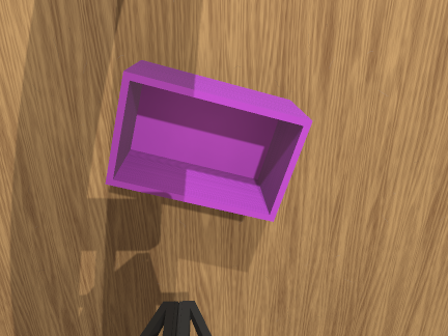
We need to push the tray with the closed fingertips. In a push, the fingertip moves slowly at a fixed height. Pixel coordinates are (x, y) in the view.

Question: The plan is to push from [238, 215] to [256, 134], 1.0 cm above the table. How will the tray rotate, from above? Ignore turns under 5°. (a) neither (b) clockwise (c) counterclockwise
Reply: c
